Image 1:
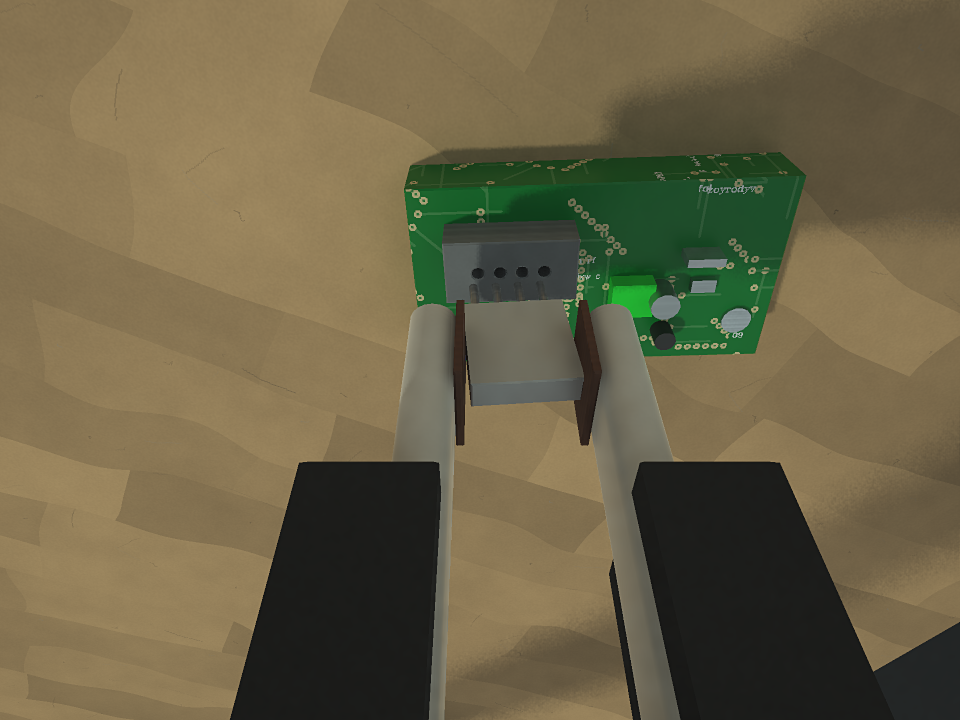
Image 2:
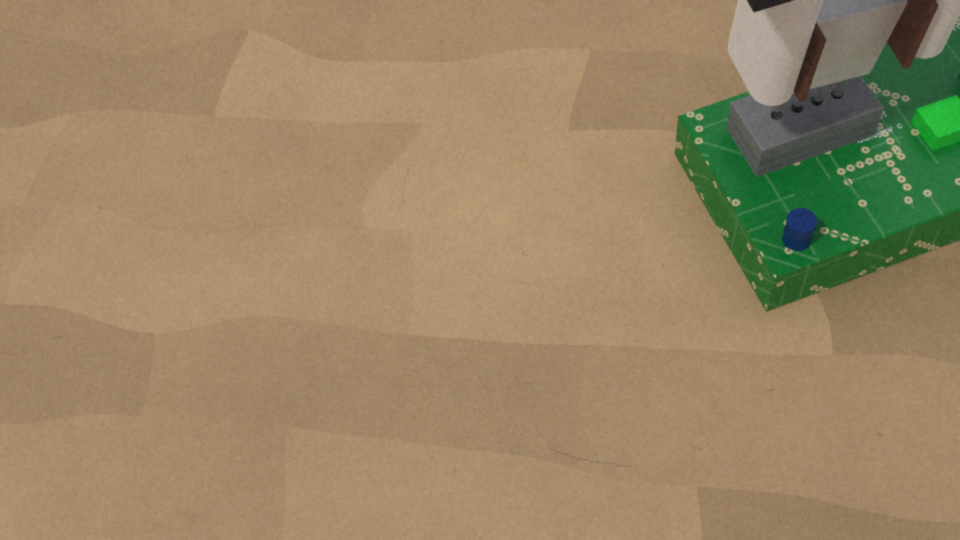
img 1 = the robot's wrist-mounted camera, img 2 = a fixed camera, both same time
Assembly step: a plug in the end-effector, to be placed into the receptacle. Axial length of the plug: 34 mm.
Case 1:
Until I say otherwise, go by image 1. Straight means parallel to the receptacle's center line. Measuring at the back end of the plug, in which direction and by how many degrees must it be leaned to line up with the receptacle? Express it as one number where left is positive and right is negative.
+5°
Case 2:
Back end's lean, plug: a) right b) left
a
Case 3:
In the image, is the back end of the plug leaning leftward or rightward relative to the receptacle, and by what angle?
Rightward, 5°
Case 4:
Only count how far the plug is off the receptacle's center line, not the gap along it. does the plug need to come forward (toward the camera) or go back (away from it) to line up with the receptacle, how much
forward, 1.3 mm
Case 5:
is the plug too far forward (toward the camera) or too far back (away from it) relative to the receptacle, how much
too far back, 1.3 mm
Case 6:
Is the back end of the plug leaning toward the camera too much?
No
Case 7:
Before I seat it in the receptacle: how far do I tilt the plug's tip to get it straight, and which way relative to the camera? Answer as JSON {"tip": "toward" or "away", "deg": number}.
{"tip": "away", "deg": 6}
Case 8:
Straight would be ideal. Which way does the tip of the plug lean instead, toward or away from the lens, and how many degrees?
Toward the lens, 6°
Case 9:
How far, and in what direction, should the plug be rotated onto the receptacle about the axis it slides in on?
2 degrees counterclockwise
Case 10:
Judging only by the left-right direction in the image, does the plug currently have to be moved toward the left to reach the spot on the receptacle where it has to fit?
No
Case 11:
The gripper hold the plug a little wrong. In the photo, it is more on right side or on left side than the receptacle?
Left side
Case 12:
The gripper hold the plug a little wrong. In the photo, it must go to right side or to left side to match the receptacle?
Right side
